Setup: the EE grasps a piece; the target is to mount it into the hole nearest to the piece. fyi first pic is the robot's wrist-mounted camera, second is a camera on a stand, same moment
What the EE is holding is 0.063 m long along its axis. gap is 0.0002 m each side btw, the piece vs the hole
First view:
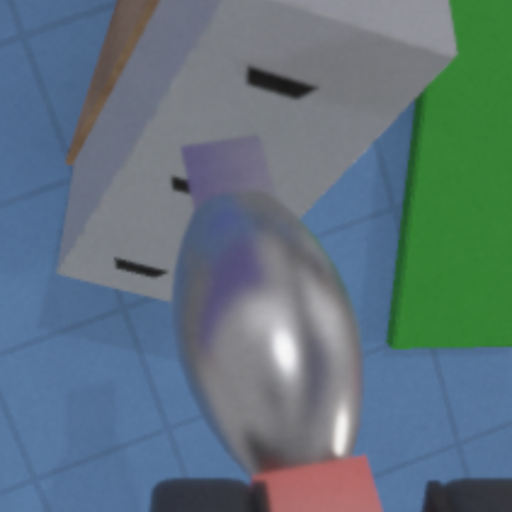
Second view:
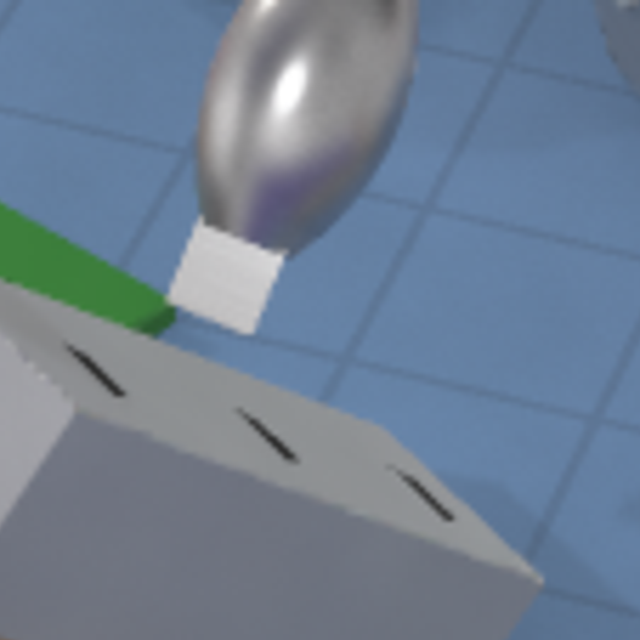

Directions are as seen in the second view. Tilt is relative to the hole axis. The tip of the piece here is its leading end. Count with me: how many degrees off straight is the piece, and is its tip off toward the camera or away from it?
11 degrees, toward the camera.
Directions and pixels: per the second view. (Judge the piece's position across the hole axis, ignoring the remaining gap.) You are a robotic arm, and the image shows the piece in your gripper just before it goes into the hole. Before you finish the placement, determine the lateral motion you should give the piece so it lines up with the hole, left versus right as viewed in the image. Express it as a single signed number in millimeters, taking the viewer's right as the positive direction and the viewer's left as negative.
-6.5 mm
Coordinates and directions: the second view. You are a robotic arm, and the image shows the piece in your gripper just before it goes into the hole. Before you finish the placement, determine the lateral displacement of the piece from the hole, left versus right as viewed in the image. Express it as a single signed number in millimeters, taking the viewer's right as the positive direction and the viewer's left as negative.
+6.5 mm
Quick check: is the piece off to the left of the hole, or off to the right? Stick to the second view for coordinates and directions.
It's off to the right.
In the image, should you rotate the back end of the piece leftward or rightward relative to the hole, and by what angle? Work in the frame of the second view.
Rightward, 12°
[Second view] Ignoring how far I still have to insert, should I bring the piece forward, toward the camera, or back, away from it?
I should bring it back.
